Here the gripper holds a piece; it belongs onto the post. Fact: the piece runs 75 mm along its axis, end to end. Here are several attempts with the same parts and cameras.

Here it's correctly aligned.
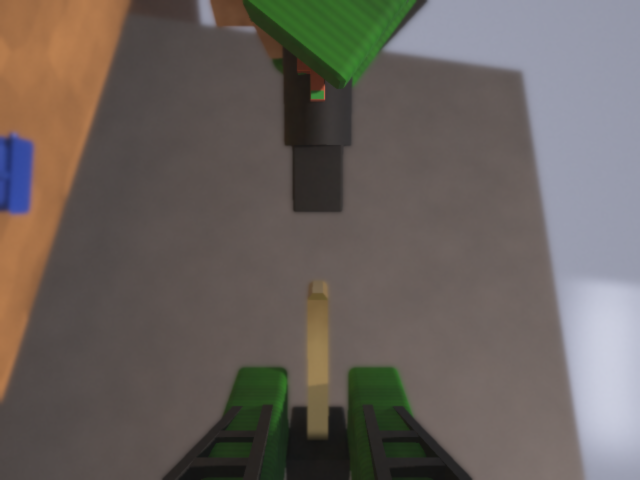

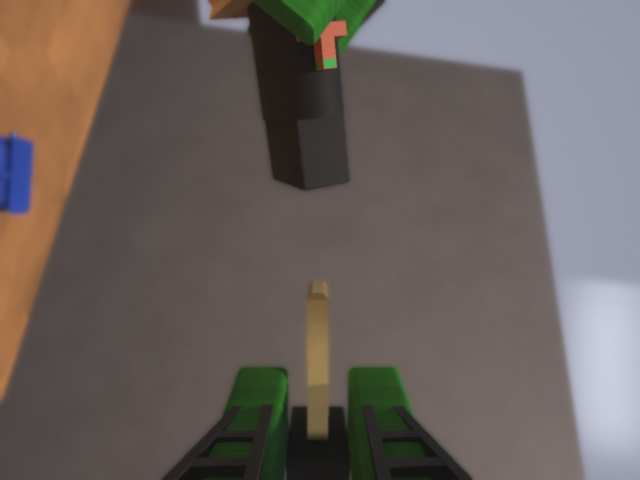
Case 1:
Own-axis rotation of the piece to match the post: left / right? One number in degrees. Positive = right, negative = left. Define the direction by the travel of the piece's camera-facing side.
-23.3

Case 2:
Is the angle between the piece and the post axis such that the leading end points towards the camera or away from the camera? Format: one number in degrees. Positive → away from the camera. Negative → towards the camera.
7.3
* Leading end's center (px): [309, 181]
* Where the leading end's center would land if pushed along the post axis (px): [309, 290]

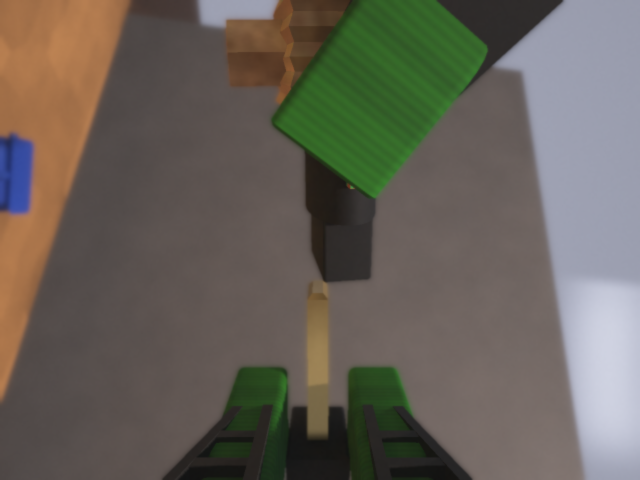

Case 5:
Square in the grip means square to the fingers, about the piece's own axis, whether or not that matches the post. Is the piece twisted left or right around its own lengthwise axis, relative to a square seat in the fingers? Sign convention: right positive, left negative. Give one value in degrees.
8.9

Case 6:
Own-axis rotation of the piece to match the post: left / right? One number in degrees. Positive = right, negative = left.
-8.9

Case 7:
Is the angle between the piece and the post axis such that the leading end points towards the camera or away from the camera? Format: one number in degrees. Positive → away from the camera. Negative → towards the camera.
9.8
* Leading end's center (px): [339, 264]
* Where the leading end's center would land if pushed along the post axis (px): [338, 286]

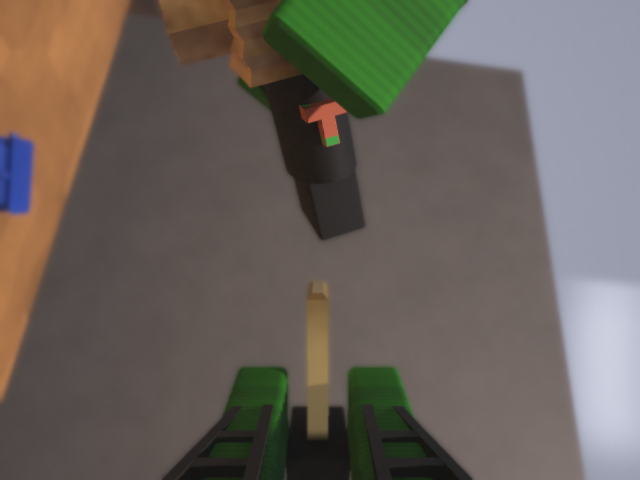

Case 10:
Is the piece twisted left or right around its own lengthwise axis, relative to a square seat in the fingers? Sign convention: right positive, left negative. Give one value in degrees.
-2.7

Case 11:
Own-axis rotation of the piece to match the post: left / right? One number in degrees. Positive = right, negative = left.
-13.1

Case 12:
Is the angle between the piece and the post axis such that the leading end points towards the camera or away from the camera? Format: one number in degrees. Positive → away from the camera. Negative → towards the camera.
18.4
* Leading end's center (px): [331, 218]
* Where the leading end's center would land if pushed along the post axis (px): [331, 283]

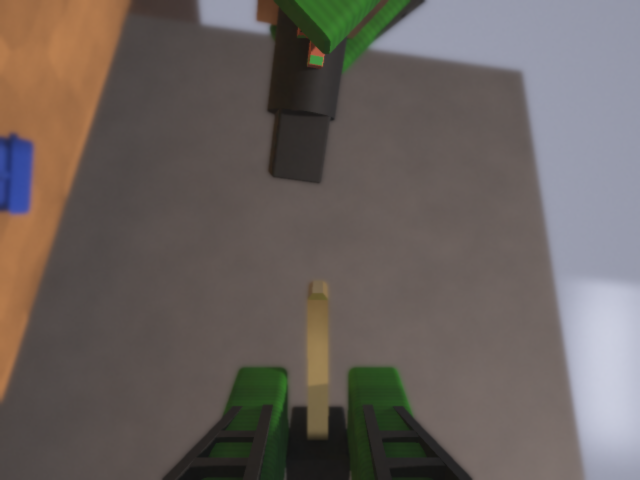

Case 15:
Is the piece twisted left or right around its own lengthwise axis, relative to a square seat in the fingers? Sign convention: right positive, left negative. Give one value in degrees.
8.2

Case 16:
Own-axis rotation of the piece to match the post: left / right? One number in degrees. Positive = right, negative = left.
-8.2

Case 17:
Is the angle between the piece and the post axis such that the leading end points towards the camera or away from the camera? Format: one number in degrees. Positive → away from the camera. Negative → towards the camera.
-0.1
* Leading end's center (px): [292, 178]
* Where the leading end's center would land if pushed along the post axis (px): [293, 286]

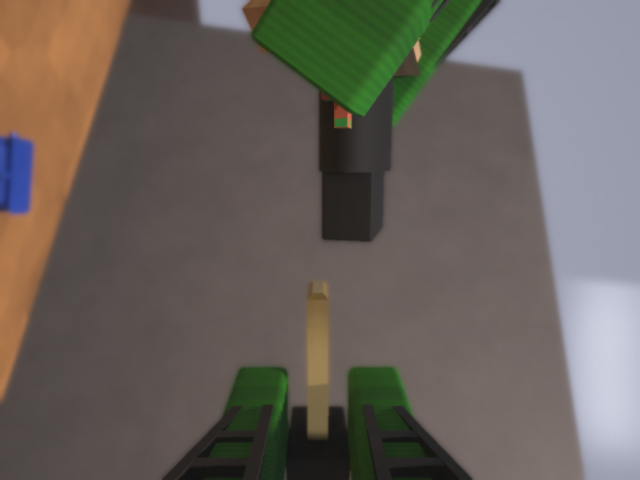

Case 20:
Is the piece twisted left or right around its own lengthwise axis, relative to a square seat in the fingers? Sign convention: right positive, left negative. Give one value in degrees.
0.0

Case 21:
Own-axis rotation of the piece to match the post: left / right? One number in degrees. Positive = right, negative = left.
13.8

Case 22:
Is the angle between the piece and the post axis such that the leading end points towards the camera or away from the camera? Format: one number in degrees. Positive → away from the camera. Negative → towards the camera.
0.0
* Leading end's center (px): [354, 234]
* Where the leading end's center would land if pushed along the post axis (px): [353, 291]
